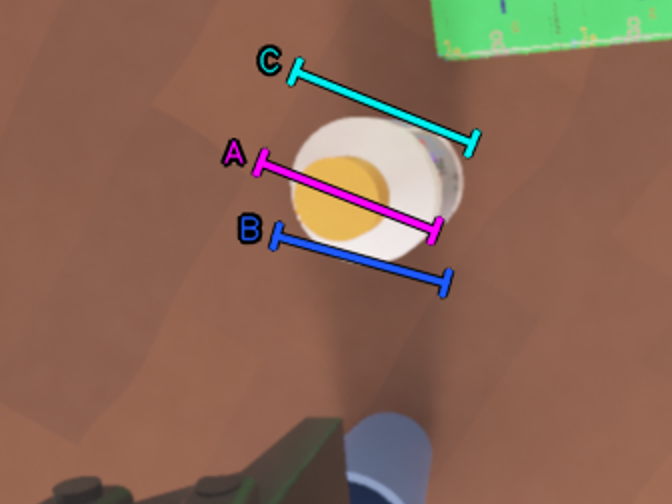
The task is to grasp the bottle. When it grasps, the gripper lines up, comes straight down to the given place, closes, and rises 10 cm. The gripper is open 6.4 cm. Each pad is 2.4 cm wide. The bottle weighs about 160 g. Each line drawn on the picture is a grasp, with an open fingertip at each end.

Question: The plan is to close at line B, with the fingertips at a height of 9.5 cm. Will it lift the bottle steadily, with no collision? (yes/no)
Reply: no
